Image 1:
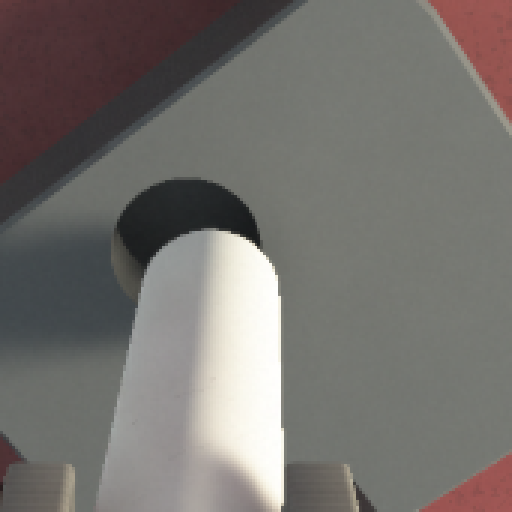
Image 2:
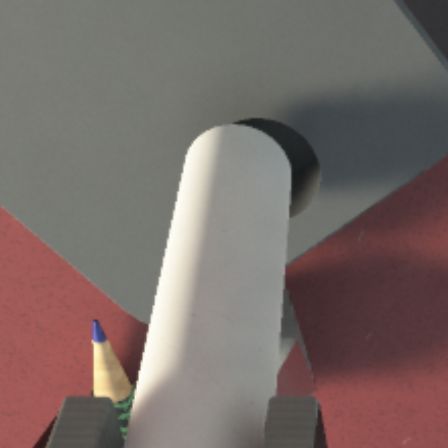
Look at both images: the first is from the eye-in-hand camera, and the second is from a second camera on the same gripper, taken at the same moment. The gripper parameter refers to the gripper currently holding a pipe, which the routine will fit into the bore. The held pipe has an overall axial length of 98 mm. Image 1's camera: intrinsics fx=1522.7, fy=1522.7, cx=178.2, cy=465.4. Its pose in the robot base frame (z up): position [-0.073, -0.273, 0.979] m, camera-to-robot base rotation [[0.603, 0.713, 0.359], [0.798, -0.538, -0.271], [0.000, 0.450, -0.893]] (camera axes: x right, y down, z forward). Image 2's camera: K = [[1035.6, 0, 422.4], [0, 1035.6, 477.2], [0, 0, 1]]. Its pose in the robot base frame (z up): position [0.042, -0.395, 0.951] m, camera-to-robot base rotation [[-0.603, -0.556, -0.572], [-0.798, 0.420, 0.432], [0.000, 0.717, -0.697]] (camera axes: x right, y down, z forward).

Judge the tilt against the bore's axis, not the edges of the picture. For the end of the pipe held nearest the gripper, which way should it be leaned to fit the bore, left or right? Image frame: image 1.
right

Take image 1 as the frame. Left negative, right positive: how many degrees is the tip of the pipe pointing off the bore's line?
3°

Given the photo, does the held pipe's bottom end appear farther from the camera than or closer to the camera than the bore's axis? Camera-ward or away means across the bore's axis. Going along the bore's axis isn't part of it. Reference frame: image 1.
farther

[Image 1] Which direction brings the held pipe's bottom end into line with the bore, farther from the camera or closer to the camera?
closer
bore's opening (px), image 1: (186, 251)
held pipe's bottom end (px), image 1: (210, 295)
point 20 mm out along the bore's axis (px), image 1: (186, 303)
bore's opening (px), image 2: (263, 171)
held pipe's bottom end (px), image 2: (238, 174)
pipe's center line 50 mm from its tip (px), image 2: (213, 353)
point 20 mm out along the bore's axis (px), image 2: (250, 232)
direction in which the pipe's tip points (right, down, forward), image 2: [-0.05, -0.72, 0.70]
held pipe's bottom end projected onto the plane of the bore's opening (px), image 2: (243, 153)
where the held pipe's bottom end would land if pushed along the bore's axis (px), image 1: (209, 277)
